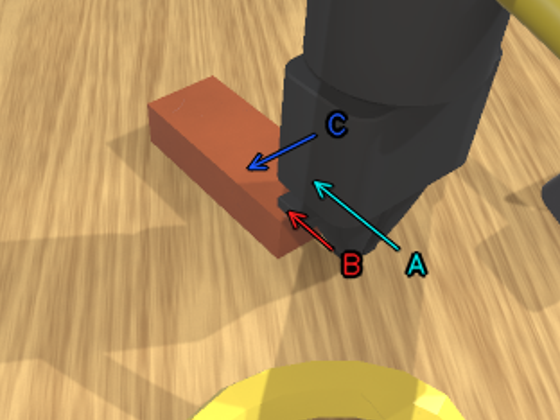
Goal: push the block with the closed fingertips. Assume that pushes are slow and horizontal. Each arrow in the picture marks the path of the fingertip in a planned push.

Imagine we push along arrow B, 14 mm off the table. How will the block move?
It slides along with almost no turn.
